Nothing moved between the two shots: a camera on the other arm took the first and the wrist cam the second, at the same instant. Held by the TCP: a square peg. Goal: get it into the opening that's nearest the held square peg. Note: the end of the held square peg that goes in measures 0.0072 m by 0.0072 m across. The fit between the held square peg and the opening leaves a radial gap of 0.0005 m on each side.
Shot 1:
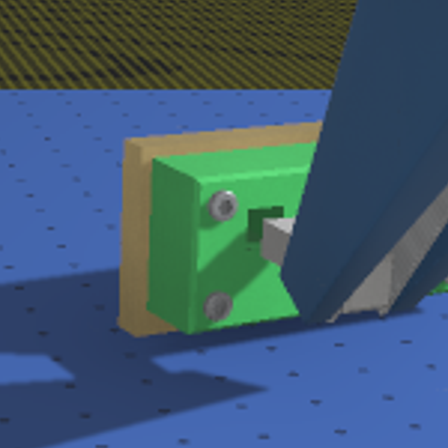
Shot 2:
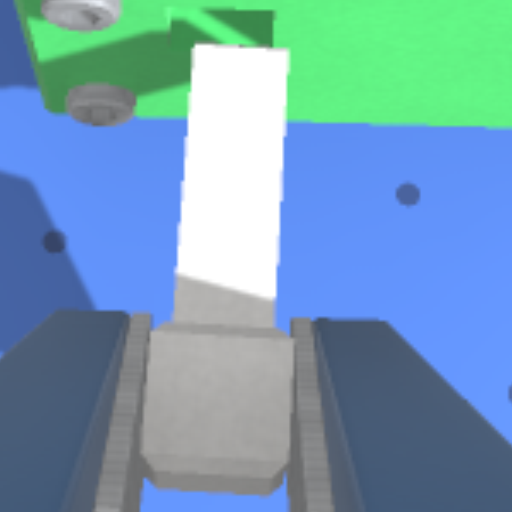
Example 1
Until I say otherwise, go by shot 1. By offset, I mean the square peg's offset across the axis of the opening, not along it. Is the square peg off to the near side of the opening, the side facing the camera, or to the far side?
far
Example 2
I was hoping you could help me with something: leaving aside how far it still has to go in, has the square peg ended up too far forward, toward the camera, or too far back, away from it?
back
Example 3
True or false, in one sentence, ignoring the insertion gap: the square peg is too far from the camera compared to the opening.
True, it is too far from the camera.
